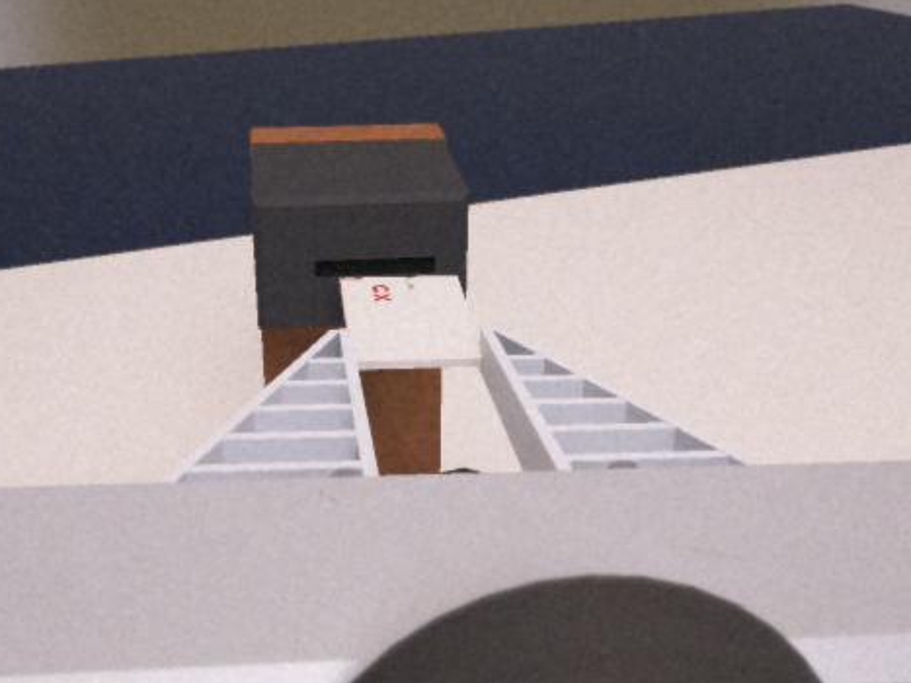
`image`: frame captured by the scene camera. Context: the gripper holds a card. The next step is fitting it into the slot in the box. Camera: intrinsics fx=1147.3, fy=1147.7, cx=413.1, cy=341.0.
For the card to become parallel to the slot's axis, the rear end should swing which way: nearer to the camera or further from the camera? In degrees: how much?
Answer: nearer, 6°
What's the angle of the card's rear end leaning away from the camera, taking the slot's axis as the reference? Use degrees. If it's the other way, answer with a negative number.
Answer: 6
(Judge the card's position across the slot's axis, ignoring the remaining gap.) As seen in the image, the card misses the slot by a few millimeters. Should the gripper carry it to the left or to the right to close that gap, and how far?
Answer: To the left, 4 mm
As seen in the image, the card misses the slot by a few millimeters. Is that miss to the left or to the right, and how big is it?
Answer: To the right, 4 mm
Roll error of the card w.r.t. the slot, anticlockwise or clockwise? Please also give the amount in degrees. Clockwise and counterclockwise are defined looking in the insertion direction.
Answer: clockwise, 2°
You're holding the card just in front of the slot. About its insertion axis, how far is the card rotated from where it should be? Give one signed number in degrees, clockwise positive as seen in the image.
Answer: +2°
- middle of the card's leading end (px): x=398, y=281
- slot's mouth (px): x=375, y=266
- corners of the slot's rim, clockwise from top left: x=314, y=261, x=435, y=256, x=434, y=272, x=315, y=277
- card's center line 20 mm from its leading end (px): x=410, y=330
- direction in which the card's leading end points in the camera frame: [-0.12, -0.51, 0.85]
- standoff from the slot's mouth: 10 mm
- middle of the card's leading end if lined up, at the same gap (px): x=379, y=284
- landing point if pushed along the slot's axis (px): x=393, y=263
